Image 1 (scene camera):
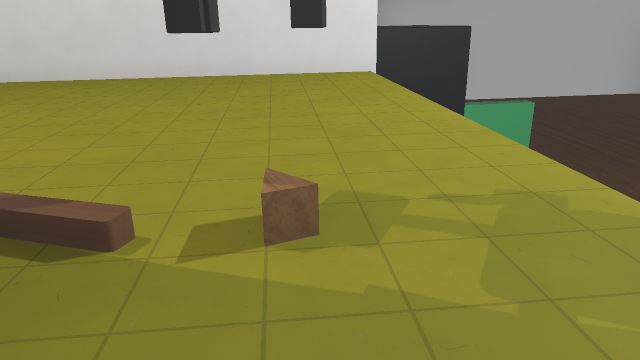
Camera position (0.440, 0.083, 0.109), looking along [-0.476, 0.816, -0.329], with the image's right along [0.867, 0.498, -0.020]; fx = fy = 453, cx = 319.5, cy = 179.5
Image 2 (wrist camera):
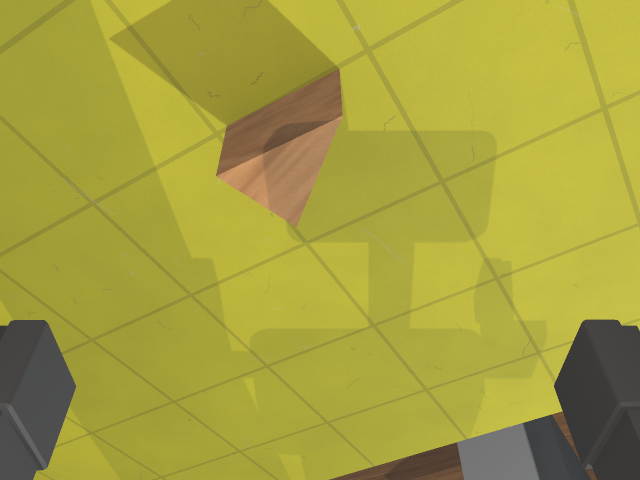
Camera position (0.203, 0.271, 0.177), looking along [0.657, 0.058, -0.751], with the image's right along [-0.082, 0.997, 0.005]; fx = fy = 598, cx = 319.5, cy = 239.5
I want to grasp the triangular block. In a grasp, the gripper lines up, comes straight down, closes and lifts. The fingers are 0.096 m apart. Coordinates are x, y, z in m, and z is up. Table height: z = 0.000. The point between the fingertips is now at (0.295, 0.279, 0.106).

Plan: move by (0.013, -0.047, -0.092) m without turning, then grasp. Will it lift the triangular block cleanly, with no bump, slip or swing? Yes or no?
No

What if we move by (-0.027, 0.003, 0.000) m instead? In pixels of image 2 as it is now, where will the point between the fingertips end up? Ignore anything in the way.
(348, 249)

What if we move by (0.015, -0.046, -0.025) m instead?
(114, 298)

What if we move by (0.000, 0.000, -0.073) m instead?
(315, 146)

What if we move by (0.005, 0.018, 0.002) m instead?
(406, 381)

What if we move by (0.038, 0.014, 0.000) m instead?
(363, 458)

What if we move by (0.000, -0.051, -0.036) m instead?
(95, 218)

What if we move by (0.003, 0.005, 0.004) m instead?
(338, 382)
